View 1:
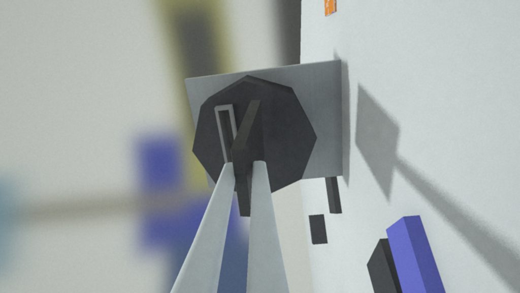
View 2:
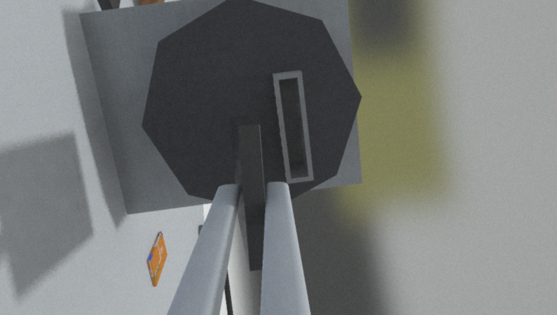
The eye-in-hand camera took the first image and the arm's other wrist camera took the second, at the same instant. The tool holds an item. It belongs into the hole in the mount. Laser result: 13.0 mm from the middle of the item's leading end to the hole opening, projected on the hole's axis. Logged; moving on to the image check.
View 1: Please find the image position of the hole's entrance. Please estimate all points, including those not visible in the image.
(228, 139)
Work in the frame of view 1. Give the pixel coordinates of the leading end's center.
(258, 129)
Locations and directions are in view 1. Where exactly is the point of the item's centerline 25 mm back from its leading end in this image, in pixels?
(252, 149)
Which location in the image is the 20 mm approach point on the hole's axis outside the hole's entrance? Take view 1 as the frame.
(224, 150)
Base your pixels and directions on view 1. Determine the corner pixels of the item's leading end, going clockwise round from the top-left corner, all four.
(251, 100), (260, 99), (264, 155), (256, 155)
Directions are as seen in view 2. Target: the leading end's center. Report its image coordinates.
(241, 167)
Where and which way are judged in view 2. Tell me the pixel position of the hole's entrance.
(294, 129)
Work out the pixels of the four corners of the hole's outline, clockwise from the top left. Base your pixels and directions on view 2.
(278, 79), (297, 77), (308, 176), (291, 178)
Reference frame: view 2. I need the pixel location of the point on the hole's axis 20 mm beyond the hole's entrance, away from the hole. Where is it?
(298, 141)
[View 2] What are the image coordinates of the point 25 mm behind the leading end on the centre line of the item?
(245, 178)
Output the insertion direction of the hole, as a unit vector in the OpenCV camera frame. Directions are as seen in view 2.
[-0.04, -0.28, 0.96]
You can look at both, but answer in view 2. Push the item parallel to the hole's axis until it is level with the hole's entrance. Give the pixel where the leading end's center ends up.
(242, 157)
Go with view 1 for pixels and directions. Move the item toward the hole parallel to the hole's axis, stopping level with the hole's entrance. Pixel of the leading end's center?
(258, 123)
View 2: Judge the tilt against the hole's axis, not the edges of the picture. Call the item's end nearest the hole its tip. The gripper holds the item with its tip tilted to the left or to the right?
The tip is tilted to the left.
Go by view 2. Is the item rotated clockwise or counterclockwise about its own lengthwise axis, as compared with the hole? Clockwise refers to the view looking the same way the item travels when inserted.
clockwise
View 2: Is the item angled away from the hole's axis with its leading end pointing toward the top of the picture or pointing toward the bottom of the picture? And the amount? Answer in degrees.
9 degrees down
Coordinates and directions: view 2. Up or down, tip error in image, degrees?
Down 9°
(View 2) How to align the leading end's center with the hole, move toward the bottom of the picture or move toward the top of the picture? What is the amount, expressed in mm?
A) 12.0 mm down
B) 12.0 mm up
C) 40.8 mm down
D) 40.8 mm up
B
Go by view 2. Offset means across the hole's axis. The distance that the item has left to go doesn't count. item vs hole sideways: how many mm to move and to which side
21.8 mm, right
